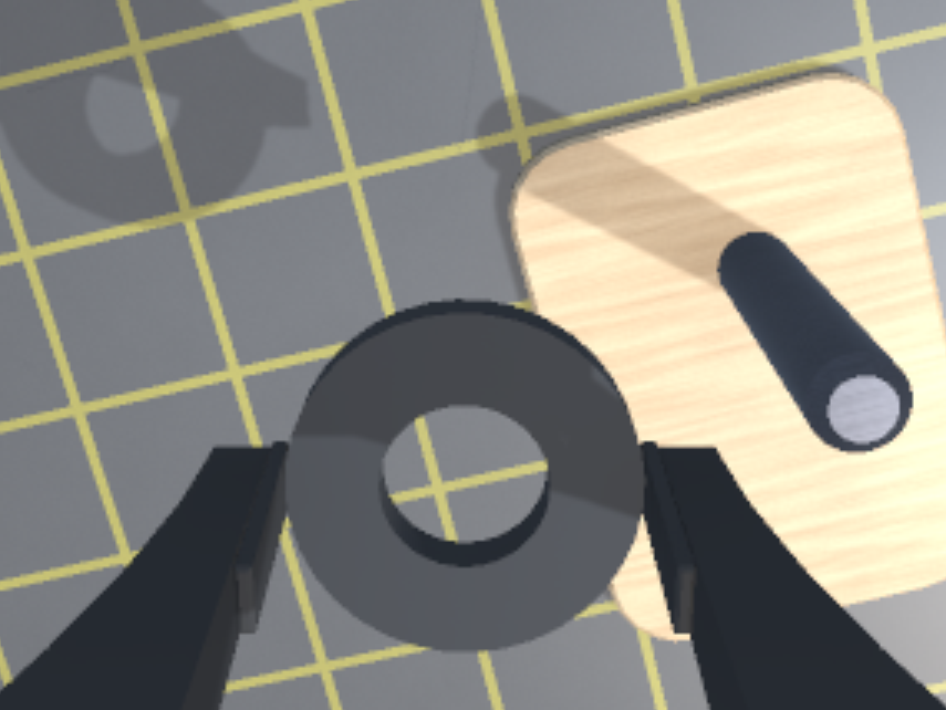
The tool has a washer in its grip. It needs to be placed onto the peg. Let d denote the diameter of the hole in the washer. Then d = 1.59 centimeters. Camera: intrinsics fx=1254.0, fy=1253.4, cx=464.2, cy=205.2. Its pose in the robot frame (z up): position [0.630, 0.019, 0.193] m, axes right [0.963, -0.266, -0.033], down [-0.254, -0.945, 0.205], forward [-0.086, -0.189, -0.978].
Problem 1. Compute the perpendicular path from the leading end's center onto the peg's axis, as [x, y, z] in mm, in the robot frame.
[40.6, -10.0, 0.0]
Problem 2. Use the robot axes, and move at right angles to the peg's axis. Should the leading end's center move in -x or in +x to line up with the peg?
+x
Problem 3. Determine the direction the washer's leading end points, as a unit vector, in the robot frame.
[-0.03, -0.01, -1.00]
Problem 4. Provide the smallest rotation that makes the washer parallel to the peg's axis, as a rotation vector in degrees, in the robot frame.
[1, -2, 0]
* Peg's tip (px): (863, 409)
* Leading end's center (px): (465, 465)
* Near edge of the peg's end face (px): (854, 377)
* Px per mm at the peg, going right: 9.6
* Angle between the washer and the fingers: 6°
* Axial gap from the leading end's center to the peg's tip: 13.4 mm
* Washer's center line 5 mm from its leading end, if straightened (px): (463, 487)
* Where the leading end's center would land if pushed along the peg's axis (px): (469, 414)
